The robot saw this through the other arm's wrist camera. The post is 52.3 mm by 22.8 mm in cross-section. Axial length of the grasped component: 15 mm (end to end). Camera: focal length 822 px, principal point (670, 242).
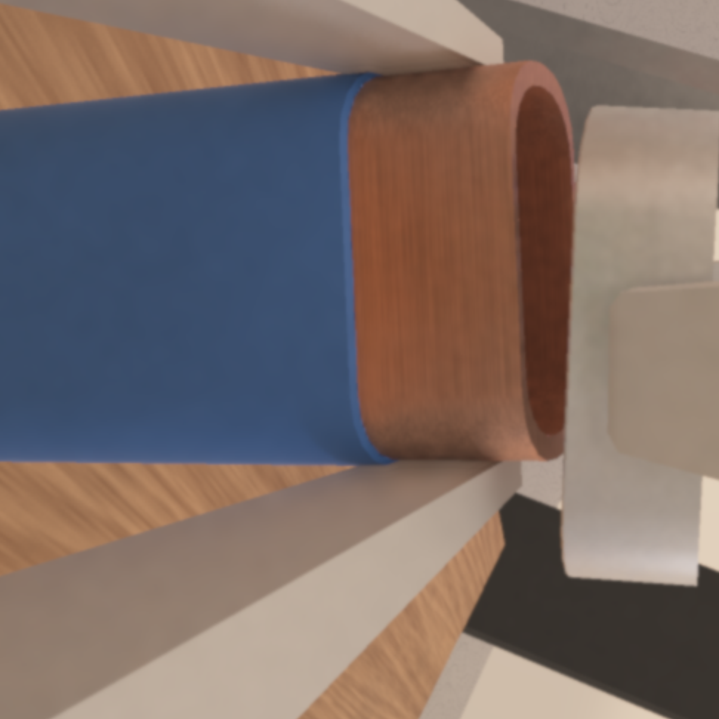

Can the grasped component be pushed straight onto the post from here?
No. Swing the grasped component's tail end 5° up in the image and 10° toward the camera, pivoting on its leading end. Twist it 3° clockwise, as seen from its tail end. Shift the grasped component 10.3 mm up in the image and 3.5 mm away from the camera. Then push it straight on.
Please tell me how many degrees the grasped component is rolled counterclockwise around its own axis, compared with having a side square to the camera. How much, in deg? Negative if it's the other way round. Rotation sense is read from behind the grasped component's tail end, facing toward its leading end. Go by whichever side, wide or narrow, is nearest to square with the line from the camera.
10
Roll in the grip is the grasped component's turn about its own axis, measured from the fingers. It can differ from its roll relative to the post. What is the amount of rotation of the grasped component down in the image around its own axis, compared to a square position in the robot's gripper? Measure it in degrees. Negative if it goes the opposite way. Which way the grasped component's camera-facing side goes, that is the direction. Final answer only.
-1
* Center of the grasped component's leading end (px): (586, 338)
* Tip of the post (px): (550, 259)
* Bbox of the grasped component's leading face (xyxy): [560, 106, 607, 575]
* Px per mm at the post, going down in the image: 7.5
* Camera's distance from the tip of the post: 11.1 cm
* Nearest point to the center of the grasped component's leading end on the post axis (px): (593, 257)
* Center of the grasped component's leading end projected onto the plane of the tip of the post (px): (542, 339)
